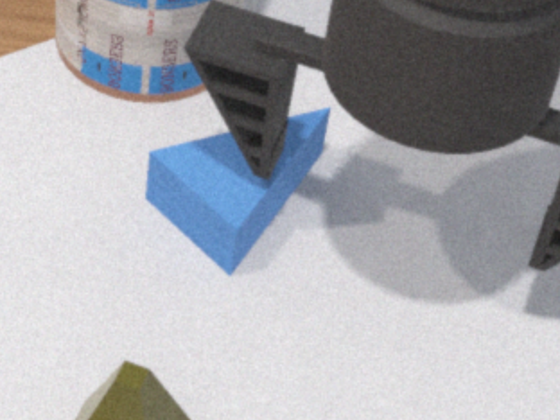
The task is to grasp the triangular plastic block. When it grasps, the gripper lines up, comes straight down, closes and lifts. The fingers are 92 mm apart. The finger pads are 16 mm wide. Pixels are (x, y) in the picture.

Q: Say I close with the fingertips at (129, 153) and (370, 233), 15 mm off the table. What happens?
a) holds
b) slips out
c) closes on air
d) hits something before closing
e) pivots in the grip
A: a
